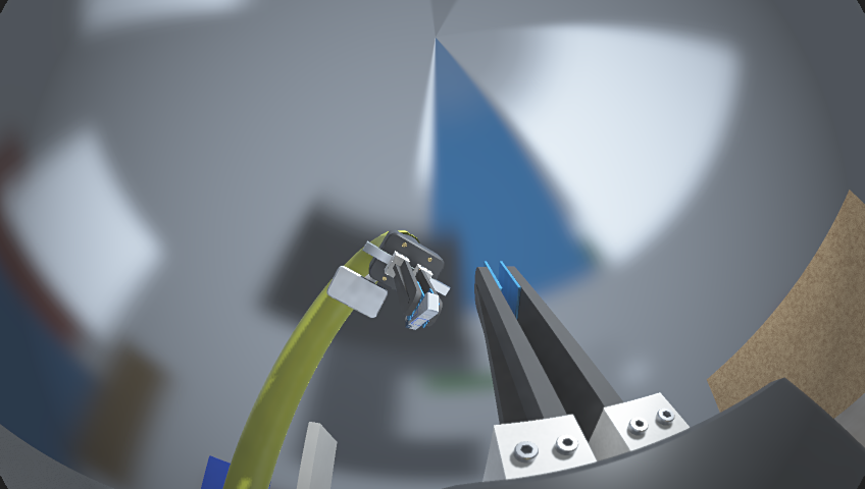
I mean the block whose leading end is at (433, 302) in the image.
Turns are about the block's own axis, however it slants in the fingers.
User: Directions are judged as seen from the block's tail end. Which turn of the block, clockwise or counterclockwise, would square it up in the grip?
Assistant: Counterclockwise
